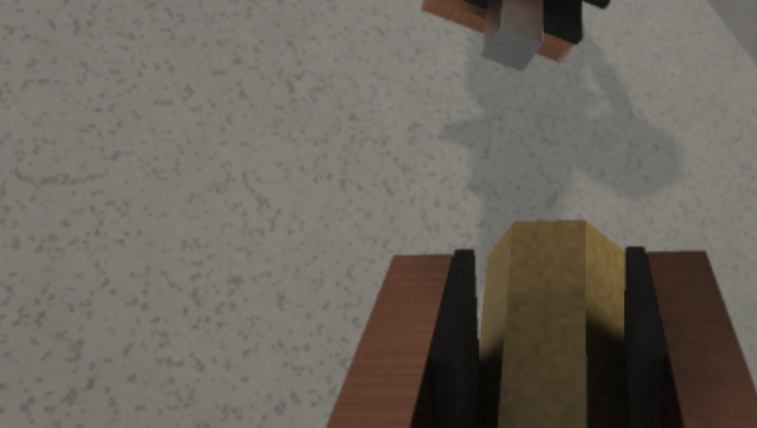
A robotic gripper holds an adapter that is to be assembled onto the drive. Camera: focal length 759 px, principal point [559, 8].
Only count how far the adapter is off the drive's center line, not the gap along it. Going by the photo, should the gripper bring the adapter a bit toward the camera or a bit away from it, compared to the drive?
A bit toward the camera, 3 mm.
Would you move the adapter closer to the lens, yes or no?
Yes
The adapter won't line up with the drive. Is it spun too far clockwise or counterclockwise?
It's spun 4° too far counterclockwise.
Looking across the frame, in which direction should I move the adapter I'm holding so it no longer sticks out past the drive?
To the left.
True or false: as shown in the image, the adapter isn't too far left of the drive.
True
